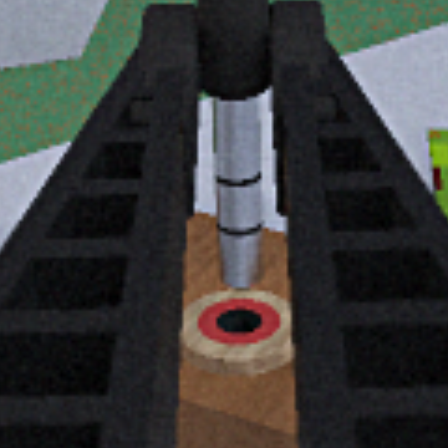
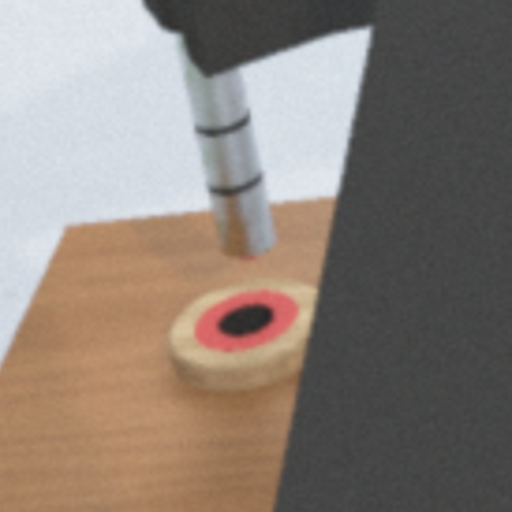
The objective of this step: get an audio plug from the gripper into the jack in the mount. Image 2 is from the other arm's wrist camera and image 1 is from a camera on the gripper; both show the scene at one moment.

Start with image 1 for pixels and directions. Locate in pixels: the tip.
(241, 281)
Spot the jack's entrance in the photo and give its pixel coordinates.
(239, 321)
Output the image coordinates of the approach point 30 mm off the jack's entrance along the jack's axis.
(232, 132)
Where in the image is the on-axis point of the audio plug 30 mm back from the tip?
(235, 84)
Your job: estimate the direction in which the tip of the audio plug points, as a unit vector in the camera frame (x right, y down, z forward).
[0.03, 0.91, 0.41]
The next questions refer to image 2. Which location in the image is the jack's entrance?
(246, 320)
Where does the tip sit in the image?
(250, 250)
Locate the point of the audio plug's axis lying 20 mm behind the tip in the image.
(216, 94)
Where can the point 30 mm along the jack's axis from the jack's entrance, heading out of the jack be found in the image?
(196, 87)
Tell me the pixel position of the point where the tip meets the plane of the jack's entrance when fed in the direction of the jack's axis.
(263, 310)
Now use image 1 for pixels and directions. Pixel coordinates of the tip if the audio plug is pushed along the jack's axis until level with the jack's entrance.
(243, 330)
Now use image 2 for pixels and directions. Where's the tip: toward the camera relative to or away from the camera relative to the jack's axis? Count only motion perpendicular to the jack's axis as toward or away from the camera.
away
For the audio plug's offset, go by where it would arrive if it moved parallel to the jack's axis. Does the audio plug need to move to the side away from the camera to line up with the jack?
No
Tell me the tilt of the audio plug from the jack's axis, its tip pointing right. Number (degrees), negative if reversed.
0
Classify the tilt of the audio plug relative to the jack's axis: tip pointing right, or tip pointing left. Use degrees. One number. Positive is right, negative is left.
0
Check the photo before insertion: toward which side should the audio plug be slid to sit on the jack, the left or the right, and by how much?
The left, 2.0 mm
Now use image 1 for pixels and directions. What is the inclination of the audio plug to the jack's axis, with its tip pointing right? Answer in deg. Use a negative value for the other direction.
0
